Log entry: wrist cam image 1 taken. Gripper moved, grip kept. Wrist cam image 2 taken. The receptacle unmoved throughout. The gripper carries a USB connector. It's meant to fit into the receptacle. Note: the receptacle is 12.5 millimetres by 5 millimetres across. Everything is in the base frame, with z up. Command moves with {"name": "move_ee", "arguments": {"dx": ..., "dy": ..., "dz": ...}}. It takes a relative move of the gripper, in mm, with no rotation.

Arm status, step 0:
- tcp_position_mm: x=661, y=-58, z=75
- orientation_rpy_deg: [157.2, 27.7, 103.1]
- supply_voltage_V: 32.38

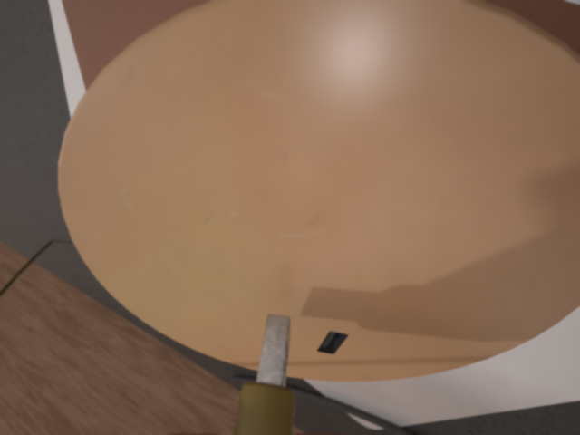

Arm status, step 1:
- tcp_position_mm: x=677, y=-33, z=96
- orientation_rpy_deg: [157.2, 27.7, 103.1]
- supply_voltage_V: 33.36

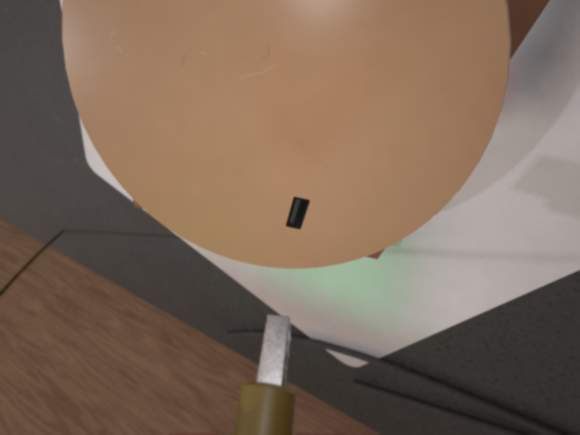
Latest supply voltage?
33.36 V

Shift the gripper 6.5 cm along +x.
{"name": "move_ee", "arguments": {"dx": 65, "dy": 0, "dz": 0}}

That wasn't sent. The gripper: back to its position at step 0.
{"name": "move_ee", "arguments": {"dx": -16, "dy": -25, "dz": -21}}
